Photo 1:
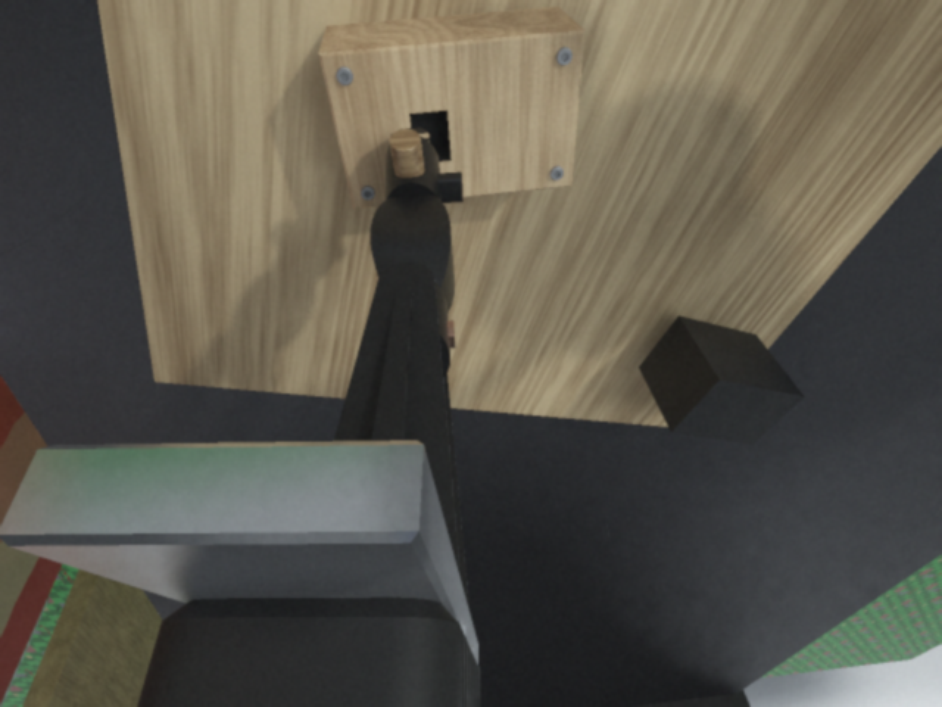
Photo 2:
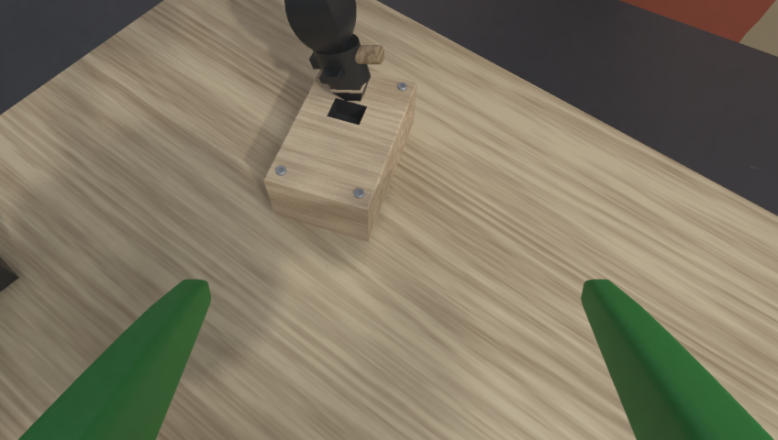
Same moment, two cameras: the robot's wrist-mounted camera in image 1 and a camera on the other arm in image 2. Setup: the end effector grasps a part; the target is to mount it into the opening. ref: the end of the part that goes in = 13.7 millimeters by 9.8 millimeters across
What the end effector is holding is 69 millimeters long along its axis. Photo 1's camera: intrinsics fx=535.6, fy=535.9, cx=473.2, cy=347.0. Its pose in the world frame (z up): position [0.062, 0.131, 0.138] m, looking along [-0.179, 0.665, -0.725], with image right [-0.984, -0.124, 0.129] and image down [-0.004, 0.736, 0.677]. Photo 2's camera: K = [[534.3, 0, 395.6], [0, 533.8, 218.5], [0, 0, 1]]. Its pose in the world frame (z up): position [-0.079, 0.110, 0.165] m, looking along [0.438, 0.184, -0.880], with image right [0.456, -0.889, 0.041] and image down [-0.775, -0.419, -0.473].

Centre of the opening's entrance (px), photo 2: (347, 111)

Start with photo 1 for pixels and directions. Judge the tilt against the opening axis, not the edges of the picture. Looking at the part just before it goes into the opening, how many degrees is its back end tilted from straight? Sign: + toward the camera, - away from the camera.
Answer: -18°
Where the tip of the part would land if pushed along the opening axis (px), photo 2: (355, 103)
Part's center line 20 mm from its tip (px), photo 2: (340, 57)
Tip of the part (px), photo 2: (355, 96)

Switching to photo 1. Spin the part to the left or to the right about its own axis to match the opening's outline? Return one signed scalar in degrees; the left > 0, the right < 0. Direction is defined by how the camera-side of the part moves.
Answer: 0
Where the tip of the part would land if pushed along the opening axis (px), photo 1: (411, 133)
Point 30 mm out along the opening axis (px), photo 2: (344, 59)
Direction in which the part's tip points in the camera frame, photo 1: [-0.07, -0.87, 0.48]

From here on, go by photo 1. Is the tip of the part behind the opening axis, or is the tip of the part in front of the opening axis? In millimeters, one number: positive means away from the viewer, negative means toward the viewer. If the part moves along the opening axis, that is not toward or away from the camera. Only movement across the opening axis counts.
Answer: -2

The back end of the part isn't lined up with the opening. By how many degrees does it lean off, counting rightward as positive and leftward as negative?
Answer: -4°

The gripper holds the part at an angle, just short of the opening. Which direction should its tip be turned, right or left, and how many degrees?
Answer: Left, 4 degrees
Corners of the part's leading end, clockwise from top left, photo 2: (349, 92), (365, 92), (360, 101), (345, 100)
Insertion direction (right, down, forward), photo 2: [-0.04, 0.47, 0.88]
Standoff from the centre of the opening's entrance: 4 mm
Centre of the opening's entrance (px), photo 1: (431, 137)
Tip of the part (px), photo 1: (412, 139)
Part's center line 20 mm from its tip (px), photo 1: (413, 192)
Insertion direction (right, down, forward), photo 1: [-0.13, -0.68, 0.72]
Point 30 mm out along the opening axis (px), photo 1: (439, 186)

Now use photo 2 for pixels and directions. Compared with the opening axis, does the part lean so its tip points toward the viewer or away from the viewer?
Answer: Toward
